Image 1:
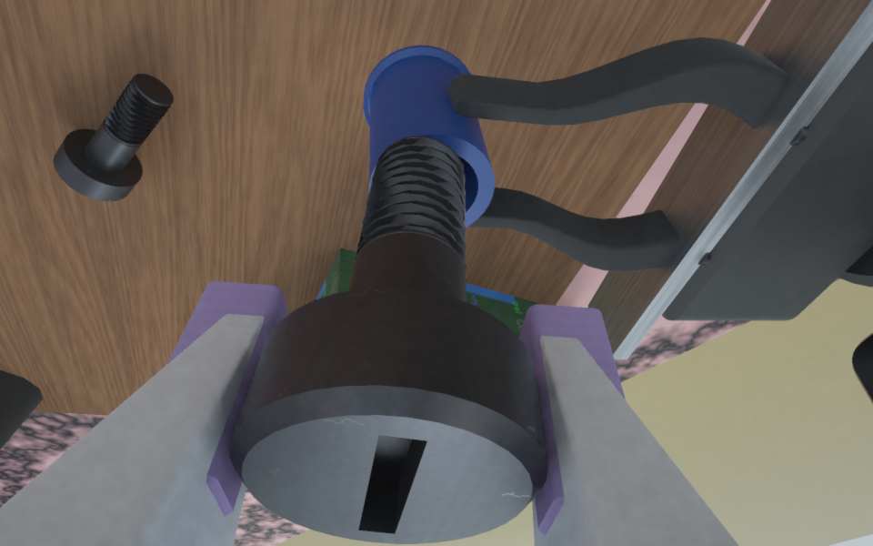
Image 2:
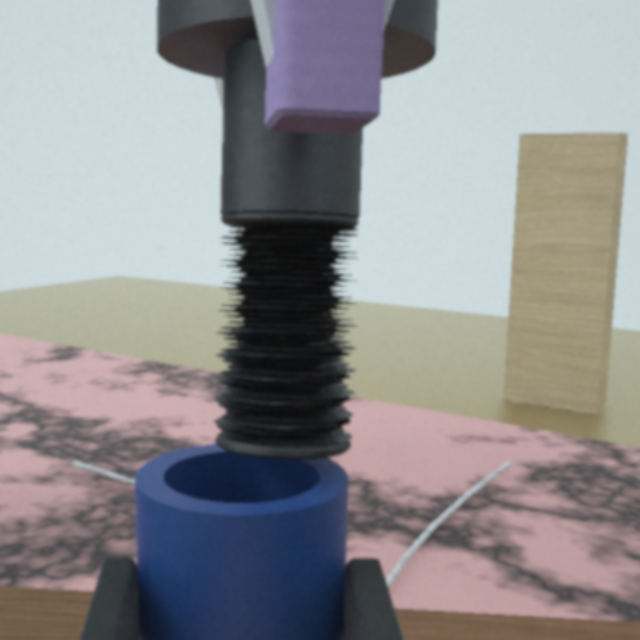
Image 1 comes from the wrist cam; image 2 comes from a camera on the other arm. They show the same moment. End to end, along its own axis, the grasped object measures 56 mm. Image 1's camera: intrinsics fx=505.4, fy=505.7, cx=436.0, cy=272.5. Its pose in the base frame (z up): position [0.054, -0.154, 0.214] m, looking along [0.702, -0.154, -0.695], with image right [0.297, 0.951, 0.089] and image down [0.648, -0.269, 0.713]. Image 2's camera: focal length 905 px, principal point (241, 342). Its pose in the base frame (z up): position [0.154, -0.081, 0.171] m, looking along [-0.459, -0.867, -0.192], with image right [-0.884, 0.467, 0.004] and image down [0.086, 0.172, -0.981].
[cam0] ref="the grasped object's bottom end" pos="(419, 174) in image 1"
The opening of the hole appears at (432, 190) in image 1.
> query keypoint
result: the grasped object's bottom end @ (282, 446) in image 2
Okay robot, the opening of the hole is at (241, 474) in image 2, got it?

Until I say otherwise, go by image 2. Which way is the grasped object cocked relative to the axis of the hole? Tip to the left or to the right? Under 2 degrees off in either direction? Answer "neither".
neither
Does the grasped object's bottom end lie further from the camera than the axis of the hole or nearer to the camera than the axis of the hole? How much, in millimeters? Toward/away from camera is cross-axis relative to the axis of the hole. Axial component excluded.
further, 3 mm
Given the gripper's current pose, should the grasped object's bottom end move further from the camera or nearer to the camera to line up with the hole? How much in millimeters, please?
nearer, 3 mm
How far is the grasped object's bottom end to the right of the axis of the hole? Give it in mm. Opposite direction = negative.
5
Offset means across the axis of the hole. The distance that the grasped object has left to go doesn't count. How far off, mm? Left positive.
-5 mm
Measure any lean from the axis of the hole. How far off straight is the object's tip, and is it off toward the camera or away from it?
7°, toward the camera
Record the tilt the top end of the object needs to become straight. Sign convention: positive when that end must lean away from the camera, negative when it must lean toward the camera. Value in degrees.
-7°
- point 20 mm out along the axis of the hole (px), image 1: (442, 266)
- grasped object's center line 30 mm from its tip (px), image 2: (290, 178)
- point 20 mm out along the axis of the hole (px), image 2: (241, 294)
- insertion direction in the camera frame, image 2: [0.00, 0.98, 0.19]
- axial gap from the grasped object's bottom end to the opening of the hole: 2 mm
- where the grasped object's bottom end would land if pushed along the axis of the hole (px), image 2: (282, 465)
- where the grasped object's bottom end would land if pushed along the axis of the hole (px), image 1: (418, 167)
